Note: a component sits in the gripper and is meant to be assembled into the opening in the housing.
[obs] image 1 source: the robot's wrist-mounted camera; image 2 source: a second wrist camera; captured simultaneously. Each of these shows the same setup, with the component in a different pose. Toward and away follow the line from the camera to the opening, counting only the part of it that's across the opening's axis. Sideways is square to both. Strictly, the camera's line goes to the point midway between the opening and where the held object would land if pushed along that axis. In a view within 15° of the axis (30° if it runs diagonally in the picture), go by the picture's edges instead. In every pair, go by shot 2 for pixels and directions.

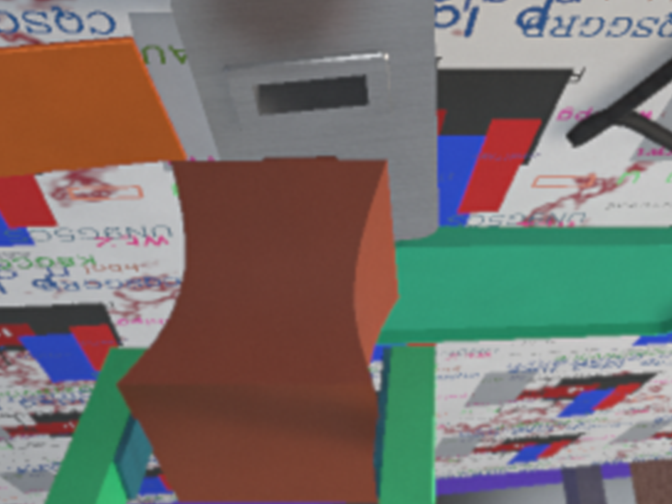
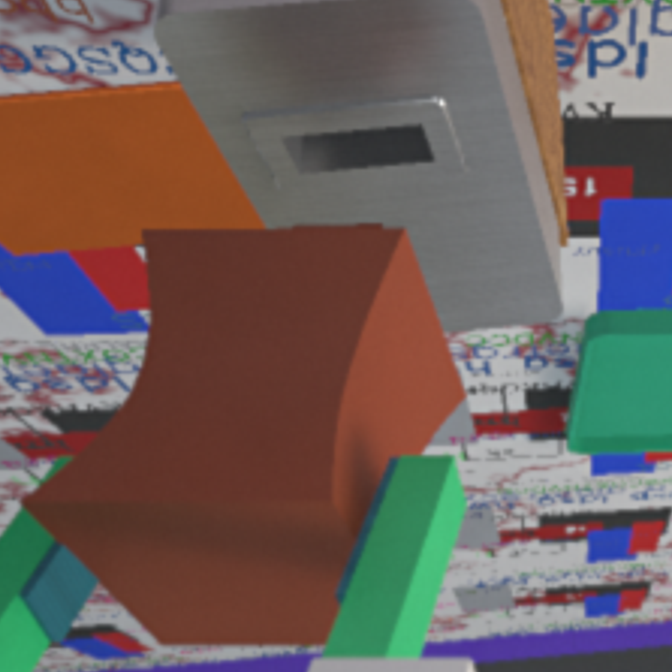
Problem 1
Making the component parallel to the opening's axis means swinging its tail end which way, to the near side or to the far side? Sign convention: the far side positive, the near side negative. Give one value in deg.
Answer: 4.1
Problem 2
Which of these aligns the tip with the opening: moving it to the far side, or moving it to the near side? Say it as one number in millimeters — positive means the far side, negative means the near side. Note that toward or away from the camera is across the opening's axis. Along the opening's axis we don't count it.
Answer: -4.3
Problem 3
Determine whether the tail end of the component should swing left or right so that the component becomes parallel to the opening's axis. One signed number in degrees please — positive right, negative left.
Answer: 9.3

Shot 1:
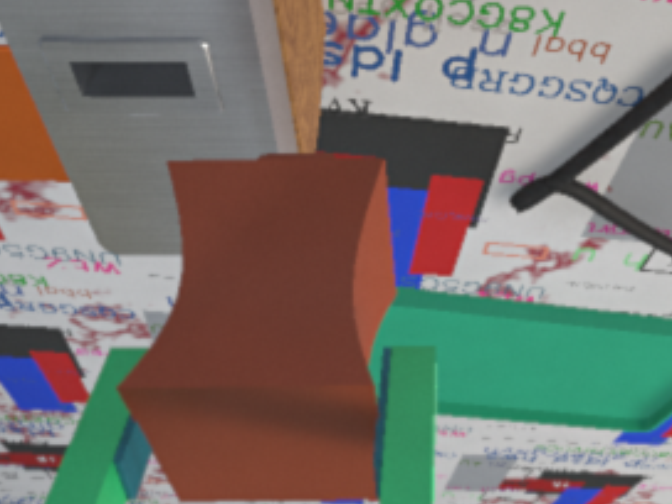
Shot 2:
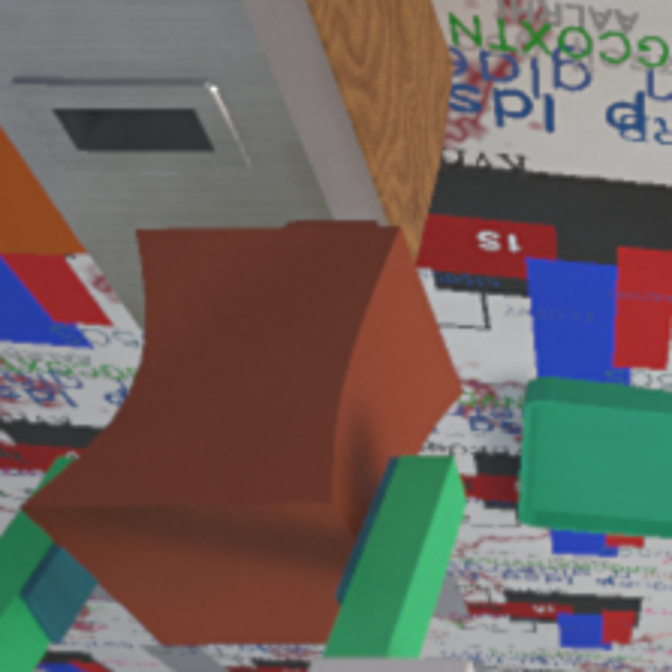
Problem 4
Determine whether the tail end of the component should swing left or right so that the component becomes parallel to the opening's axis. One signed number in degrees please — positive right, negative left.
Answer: -0.5

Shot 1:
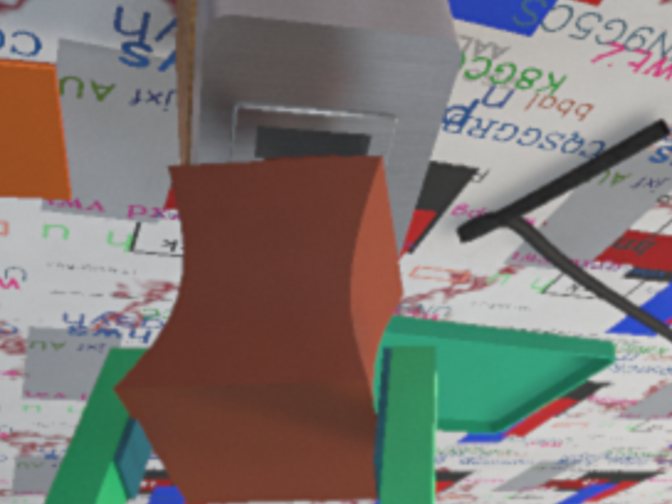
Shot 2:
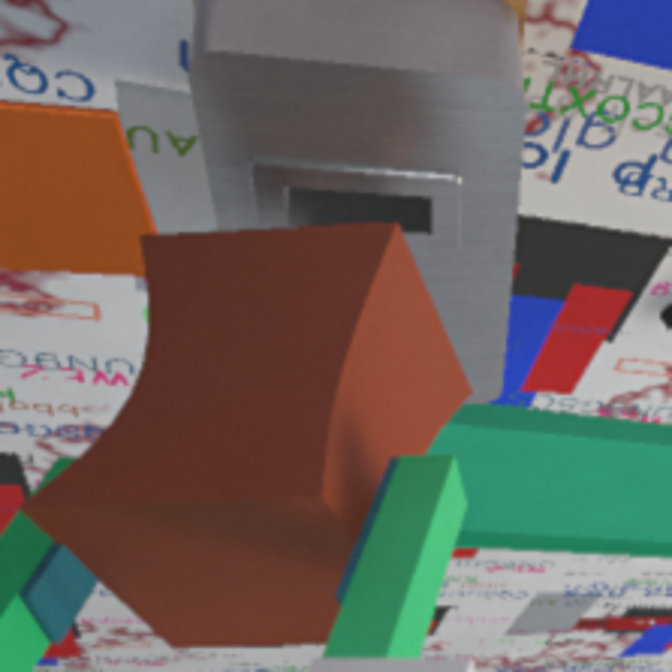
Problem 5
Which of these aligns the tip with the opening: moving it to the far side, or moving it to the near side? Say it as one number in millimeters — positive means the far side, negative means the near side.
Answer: -0.8
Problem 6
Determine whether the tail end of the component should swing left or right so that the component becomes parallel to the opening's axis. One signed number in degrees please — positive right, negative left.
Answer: 10.8
